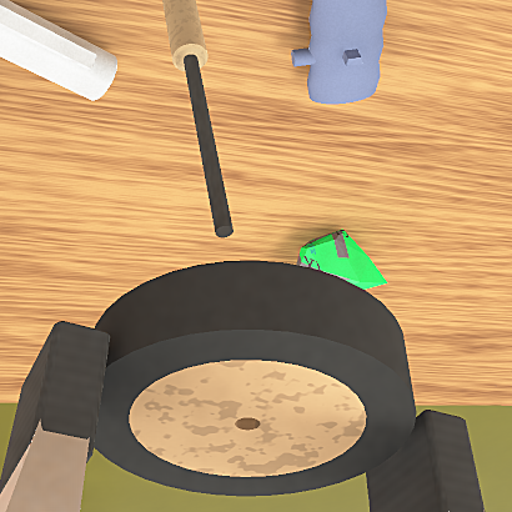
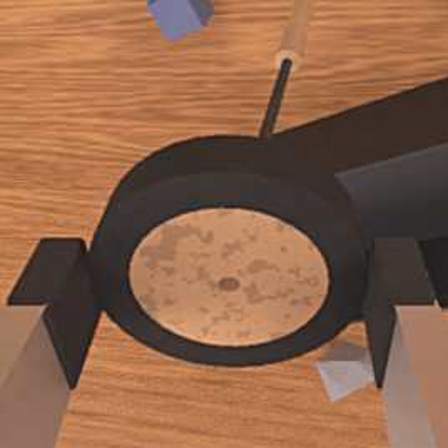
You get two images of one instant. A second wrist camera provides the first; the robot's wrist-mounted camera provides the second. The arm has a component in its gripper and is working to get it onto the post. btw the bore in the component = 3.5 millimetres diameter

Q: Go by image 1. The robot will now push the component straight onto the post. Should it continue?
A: No. Tilt the component's rear end 10° right, pivoting on its leading end. Then slide it straight on.
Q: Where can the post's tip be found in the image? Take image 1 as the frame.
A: (224,231)
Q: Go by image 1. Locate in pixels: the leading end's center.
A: (247,353)
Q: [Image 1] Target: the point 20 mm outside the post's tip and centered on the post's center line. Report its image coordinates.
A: (244,336)
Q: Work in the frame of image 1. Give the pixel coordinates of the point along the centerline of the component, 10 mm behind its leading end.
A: (247,419)
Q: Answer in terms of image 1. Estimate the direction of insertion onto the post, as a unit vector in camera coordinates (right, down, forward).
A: [-0.18, -0.62, 0.76]
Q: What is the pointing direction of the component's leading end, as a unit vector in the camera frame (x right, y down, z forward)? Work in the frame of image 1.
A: [0.00, -0.63, 0.77]
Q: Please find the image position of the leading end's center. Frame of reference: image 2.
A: (233,239)
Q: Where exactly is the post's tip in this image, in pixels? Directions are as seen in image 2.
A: (257,161)
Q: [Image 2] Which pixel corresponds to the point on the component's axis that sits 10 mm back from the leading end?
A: (229,281)
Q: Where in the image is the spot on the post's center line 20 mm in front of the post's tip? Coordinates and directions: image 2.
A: (237,228)
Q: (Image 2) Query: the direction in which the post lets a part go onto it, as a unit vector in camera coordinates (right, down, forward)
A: [0.16, -0.59, 0.79]
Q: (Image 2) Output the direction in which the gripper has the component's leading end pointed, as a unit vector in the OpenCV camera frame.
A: [0.00, -0.54, 0.84]
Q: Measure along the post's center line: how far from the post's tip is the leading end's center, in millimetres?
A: 23 mm
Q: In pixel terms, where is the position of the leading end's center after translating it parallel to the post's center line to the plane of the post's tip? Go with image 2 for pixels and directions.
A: (257,161)
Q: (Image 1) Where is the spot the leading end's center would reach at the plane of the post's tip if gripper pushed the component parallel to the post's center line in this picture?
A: (224,232)
